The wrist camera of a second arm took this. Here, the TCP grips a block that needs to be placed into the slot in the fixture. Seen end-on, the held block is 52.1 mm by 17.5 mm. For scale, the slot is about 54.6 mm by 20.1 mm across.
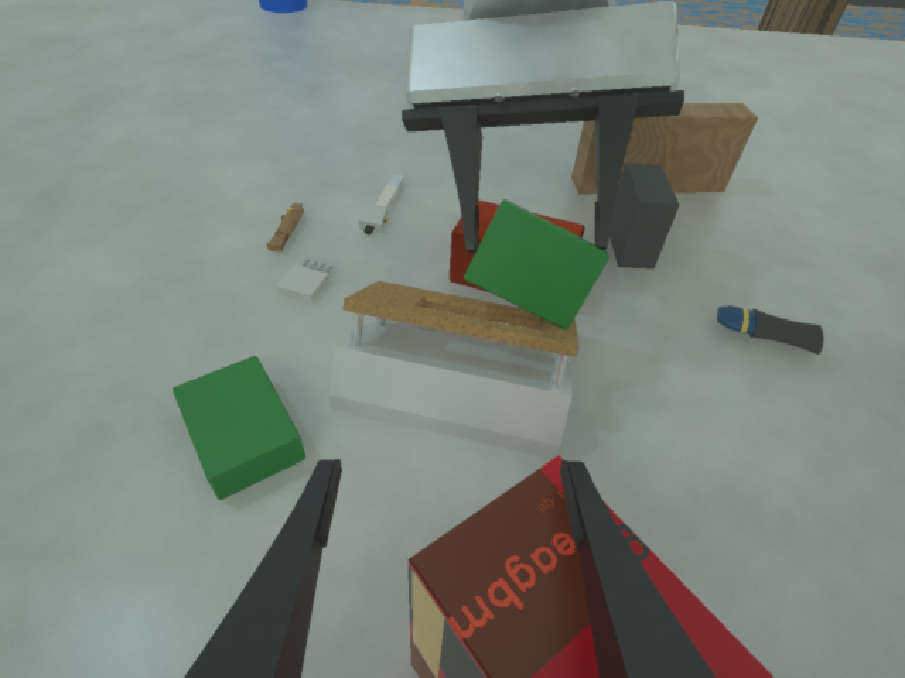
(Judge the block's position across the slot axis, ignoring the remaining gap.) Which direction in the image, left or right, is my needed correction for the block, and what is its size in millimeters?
Left, 15 mm
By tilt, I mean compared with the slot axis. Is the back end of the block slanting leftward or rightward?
It slants rightward.
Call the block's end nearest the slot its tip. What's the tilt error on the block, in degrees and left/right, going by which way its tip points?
17° left
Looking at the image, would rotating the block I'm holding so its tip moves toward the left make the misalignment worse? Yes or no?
Yes
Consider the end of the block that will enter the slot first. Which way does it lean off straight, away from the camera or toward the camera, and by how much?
Away from the camera, 2°
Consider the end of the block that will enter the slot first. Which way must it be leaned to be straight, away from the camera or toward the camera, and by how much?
Toward the camera, 2°
